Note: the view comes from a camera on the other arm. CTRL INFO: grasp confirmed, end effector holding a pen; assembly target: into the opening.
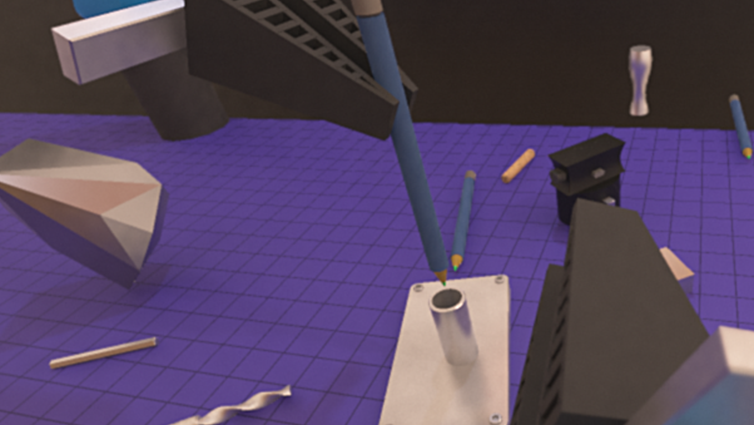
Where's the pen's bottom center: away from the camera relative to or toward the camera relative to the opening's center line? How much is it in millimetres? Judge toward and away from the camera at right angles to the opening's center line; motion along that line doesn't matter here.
1.9 mm toward
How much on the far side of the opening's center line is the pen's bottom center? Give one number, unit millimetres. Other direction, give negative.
-1.9
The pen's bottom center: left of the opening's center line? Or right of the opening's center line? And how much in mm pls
0.6 mm right
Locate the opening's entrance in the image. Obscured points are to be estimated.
(446, 298)
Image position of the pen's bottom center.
(444, 285)
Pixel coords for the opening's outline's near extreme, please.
(449, 308)
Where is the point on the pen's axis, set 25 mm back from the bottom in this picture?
(432, 243)
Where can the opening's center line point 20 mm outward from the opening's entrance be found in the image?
(438, 266)
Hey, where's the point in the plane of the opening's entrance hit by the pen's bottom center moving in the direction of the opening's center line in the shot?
(448, 300)
